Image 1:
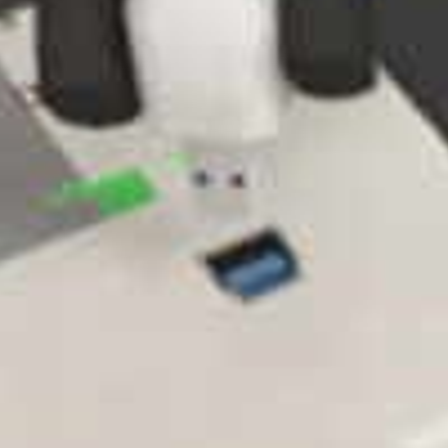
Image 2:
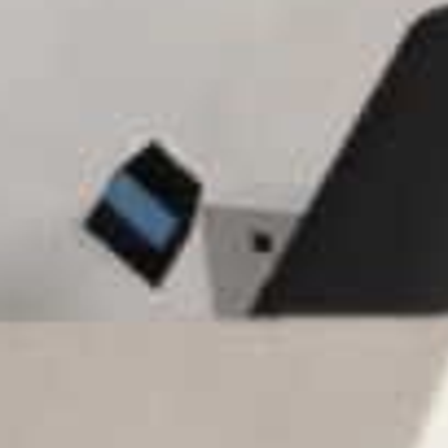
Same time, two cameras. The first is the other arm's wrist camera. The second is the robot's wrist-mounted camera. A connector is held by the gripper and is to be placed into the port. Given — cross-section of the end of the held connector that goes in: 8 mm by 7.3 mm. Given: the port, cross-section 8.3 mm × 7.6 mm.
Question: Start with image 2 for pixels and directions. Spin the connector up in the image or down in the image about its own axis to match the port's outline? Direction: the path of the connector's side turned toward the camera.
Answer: Down
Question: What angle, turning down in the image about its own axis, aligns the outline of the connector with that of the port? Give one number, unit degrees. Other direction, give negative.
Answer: 37
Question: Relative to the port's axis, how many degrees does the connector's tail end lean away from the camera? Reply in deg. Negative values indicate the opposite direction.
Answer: -1
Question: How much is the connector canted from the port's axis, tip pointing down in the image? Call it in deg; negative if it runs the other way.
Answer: -2
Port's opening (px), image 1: (254, 265)
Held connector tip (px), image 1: (232, 197)
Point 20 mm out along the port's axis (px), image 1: (237, 124)
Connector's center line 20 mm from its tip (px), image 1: (210, 43)
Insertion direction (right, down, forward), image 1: [-0.05, 0.64, 0.76]
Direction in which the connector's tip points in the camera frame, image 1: [-0.03, 0.67, 0.74]
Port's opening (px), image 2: (149, 210)
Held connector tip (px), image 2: (247, 241)
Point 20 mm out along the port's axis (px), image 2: (370, 223)
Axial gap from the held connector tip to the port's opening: 9.3 mm
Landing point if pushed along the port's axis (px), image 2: (146, 234)
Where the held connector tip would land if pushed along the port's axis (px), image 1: (241, 261)
